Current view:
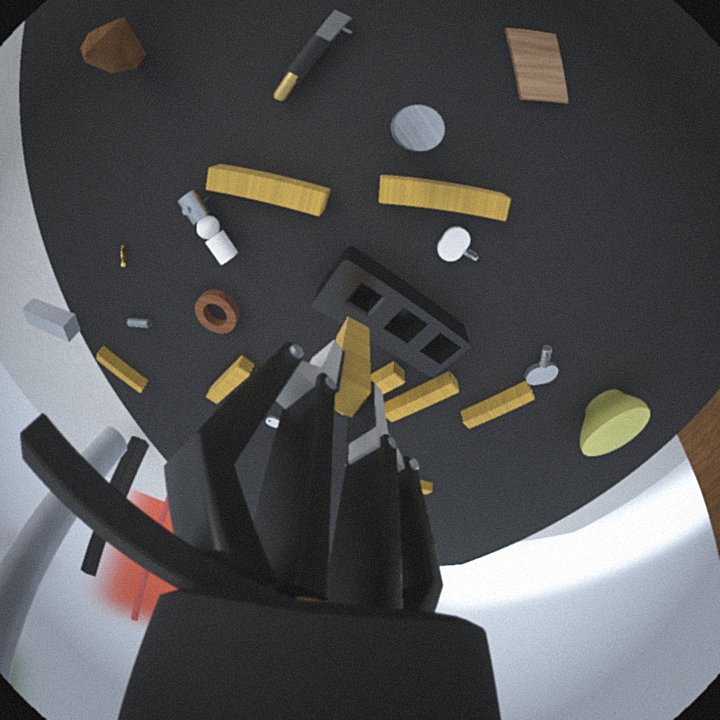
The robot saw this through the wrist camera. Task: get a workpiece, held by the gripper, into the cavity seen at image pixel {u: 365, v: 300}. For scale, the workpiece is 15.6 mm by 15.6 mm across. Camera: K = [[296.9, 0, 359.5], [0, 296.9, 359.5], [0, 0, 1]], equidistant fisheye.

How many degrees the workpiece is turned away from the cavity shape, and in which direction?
6° counterclockwise

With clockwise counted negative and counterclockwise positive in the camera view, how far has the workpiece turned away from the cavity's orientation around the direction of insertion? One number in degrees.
+6°

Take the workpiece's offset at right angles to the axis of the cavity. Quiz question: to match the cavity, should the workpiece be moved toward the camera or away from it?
Toward it

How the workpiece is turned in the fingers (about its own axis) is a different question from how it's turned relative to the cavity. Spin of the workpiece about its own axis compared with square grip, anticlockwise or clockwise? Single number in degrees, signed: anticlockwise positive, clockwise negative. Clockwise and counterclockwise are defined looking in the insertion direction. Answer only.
20

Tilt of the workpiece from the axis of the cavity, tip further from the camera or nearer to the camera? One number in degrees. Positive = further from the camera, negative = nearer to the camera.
18

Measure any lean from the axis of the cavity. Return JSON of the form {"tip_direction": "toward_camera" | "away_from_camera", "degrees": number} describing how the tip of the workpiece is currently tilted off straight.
{"tip_direction": "away_from_camera", "degrees": 18}

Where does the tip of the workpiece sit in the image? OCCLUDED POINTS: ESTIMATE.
[352, 331]

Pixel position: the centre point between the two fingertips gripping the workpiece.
[347, 374]

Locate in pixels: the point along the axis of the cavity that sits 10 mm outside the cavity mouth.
[364, 308]

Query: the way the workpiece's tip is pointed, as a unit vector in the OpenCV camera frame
[0.02, -0.42, 0.91]

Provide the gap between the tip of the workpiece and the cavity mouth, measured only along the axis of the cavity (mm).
17

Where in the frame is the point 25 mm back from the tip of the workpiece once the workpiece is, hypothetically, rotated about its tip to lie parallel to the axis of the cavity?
[349, 357]

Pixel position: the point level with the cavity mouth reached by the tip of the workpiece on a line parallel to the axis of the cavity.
[355, 316]
